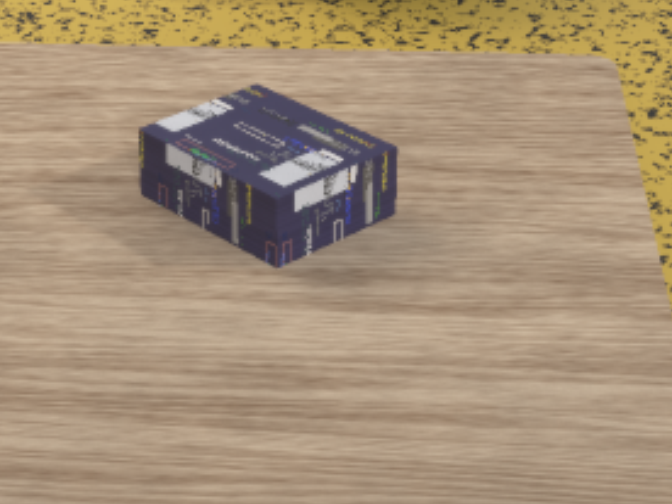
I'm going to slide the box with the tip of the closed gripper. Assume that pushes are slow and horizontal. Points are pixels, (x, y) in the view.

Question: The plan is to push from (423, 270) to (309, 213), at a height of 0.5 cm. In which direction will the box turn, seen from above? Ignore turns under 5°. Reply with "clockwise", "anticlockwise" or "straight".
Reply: straight
